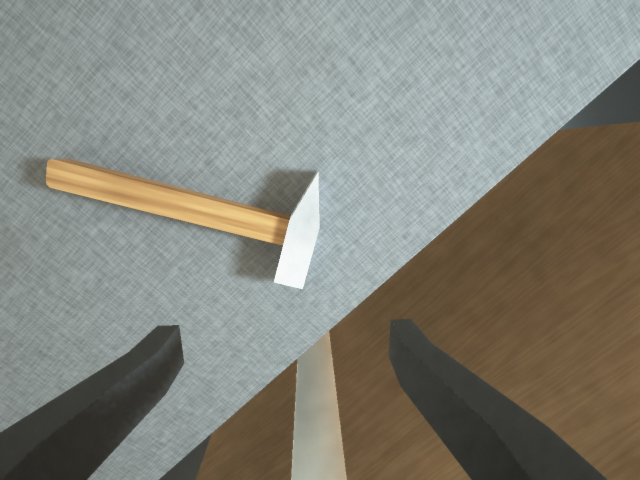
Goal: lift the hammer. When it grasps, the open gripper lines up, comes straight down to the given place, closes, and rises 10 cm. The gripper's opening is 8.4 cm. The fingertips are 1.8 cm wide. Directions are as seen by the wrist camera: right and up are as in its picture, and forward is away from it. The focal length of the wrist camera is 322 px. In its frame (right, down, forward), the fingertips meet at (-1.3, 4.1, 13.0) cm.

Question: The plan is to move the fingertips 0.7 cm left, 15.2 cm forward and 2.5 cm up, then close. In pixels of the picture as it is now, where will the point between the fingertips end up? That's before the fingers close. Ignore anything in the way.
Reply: (296, 258)

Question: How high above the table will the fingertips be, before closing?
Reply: 1.7 cm

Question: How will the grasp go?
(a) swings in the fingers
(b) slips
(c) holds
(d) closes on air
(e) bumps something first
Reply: c
